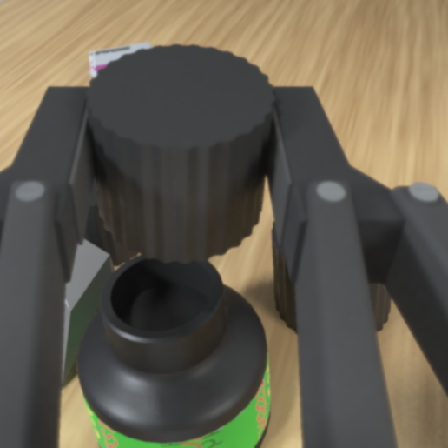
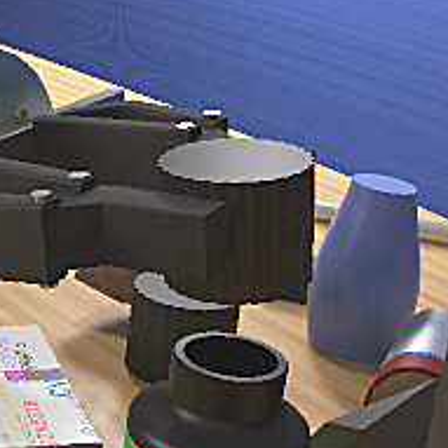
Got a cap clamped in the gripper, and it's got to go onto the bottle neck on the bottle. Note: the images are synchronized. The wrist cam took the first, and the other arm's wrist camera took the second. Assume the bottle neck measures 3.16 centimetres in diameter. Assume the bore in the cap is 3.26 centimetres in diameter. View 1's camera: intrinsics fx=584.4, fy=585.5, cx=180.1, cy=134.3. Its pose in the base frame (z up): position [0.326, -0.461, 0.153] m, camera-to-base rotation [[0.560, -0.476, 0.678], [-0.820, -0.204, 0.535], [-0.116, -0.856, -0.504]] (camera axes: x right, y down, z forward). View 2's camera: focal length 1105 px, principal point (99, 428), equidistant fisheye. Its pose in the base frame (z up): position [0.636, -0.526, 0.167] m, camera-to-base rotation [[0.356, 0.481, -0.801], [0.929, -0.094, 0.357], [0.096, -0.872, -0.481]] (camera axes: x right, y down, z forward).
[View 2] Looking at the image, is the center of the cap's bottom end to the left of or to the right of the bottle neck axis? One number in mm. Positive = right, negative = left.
-1.5
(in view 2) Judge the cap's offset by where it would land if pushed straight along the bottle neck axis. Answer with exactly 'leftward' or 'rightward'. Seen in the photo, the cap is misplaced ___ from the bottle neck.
leftward
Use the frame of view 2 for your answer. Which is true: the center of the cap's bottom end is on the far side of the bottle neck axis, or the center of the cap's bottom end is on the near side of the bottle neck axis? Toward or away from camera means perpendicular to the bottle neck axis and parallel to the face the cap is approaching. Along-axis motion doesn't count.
Near side
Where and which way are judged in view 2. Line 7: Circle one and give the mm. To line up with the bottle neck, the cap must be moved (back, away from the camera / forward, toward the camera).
Back, away from the camera, 8.1 mm
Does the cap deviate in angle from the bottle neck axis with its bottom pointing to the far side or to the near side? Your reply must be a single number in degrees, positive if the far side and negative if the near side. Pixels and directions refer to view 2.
+3
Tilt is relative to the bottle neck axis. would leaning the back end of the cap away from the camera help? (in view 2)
yes
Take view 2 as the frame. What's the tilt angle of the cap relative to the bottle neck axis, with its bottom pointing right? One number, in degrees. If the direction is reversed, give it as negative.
+9
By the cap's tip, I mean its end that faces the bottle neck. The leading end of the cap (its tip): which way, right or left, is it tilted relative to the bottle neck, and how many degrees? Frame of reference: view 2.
Right, 9°
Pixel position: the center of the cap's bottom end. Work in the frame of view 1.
(180, 199)
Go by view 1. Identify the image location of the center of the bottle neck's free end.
(161, 290)
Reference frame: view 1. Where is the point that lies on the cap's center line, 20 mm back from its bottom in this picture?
(180, 131)
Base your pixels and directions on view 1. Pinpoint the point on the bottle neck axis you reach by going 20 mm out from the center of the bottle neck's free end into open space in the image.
(149, 228)
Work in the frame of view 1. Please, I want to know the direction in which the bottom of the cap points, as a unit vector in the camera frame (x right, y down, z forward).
[0.00, 0.79, 0.61]
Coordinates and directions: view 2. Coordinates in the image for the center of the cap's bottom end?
(238, 274)
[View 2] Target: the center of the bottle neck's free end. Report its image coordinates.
(231, 355)
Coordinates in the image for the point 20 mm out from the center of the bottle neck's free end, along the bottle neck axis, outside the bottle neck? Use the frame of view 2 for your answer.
(242, 286)
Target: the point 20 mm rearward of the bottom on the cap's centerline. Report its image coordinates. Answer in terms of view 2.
(236, 199)
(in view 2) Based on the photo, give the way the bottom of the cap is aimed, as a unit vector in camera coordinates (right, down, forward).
[0.07, 0.86, 0.50]
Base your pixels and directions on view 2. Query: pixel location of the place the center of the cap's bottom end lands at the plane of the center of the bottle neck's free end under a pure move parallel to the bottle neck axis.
(223, 367)
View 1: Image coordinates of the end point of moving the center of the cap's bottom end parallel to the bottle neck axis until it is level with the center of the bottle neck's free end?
(192, 281)
